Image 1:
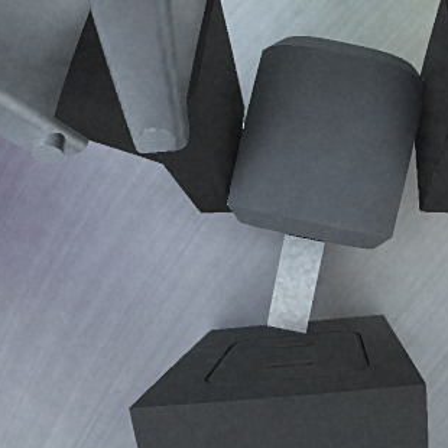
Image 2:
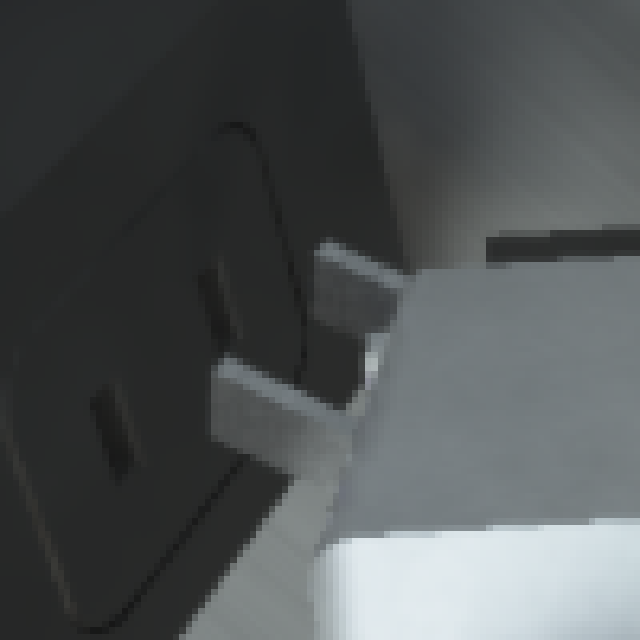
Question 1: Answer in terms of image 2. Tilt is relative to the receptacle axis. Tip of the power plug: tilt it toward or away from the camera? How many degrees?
Away, 10.7°
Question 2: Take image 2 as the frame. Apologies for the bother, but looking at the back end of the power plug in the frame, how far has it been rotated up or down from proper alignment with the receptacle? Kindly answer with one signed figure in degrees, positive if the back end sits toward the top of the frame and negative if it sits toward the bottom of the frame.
-13.4°
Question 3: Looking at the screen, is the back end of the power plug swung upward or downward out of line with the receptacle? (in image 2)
downward
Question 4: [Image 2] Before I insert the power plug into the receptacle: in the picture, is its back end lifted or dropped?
Dropped
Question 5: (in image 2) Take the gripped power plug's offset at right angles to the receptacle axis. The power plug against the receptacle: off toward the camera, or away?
away
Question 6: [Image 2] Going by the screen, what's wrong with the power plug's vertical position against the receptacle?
It's high
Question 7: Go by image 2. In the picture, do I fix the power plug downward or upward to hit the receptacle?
Fix it downward in the picture.
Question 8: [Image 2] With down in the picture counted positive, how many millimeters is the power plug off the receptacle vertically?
-3.5 mm
